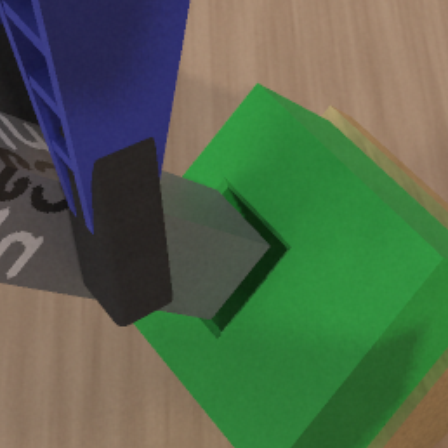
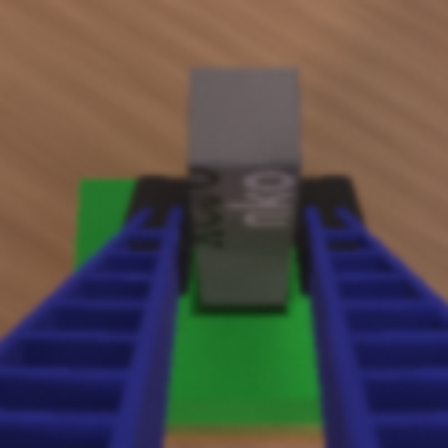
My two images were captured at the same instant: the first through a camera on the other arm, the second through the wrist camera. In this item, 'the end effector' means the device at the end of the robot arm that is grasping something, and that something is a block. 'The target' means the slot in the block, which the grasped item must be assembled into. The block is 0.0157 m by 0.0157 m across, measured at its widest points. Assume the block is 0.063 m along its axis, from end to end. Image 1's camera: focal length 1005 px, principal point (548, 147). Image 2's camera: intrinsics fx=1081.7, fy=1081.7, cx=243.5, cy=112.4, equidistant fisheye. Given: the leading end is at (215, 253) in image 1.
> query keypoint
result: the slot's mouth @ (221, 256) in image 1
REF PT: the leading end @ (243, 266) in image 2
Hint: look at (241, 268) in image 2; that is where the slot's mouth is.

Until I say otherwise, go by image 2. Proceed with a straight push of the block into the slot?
Yes. It's lined up and straight, so guide it straight in.
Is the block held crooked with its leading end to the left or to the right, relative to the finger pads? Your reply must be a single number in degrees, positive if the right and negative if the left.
0.0
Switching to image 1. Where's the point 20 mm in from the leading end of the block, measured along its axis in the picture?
(131, 231)
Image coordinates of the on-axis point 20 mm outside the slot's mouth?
(137, 235)
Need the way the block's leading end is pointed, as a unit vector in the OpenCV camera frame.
[0.33, 0.27, 0.90]
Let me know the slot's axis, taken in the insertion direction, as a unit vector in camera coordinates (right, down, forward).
[0.34, 0.26, 0.90]
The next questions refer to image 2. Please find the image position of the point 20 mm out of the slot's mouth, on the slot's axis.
(241, 230)
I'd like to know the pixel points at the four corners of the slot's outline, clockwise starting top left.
(196, 226), (286, 226), (288, 312), (195, 312)
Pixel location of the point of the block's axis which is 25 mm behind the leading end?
(243, 218)
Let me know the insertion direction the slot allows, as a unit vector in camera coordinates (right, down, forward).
[0.00, 0.47, 0.88]
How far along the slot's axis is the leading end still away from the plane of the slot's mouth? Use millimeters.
1 mm
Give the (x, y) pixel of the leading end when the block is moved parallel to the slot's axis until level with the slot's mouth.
(243, 268)
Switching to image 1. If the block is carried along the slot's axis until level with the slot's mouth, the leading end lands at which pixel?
(219, 255)
